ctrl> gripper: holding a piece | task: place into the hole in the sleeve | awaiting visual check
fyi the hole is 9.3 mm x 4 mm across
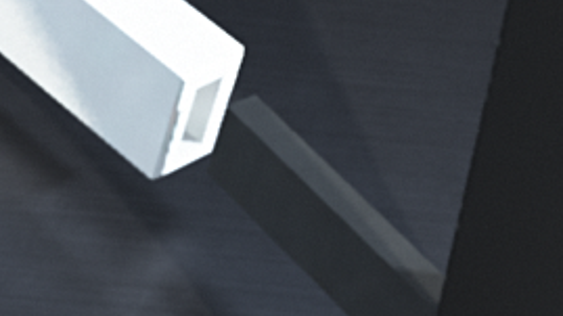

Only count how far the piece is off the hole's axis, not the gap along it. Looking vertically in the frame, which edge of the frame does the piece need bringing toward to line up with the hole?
The bottom edge
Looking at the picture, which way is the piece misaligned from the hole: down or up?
Up
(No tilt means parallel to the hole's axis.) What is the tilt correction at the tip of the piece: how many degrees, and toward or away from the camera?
5° toward the camera
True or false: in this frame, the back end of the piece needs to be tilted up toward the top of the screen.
True
